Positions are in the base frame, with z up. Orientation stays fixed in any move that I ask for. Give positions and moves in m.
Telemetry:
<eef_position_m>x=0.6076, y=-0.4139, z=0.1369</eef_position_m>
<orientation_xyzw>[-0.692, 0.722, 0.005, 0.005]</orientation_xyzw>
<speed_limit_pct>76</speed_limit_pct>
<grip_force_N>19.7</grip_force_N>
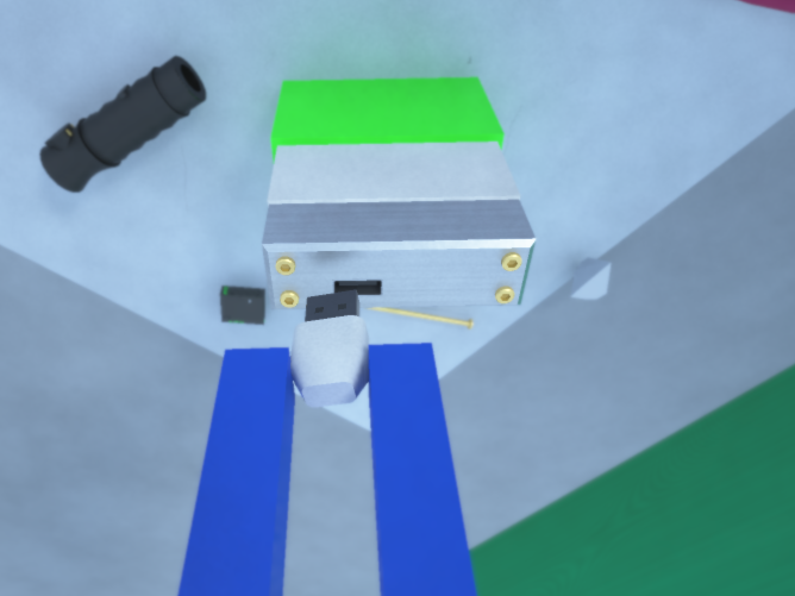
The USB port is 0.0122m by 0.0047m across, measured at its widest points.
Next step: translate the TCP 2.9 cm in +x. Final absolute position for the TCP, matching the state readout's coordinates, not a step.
x=0.6366, y=-0.4139, z=0.1369

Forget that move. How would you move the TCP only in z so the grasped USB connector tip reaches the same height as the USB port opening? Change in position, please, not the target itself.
x=0.0000, y=0.0000, z=-0.0105
